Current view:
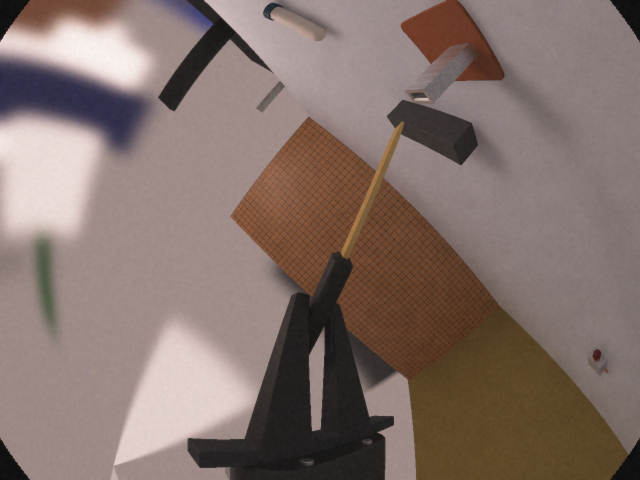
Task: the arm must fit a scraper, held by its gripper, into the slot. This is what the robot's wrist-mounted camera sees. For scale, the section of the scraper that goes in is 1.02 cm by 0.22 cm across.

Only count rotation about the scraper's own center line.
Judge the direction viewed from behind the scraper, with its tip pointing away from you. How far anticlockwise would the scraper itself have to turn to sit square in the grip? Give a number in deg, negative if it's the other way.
-32

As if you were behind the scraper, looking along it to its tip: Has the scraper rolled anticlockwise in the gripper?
yes

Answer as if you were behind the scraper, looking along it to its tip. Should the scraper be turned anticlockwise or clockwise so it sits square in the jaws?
clockwise

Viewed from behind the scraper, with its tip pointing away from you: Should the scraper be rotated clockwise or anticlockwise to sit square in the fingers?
clockwise
